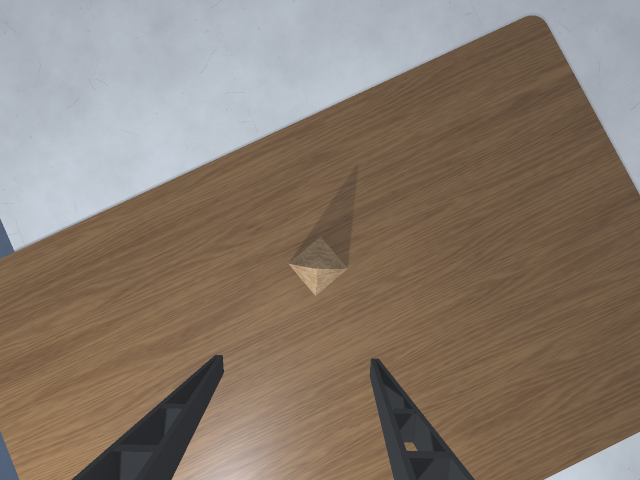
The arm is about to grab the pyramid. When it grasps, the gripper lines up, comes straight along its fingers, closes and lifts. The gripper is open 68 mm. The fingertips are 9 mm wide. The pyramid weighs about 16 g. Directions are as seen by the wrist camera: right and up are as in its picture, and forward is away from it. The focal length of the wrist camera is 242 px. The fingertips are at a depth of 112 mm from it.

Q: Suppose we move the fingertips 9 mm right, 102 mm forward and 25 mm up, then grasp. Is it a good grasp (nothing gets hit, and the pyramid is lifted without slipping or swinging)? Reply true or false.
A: false

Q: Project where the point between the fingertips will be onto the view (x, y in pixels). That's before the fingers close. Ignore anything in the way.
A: (318, 277)

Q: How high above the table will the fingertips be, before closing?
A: 33 mm
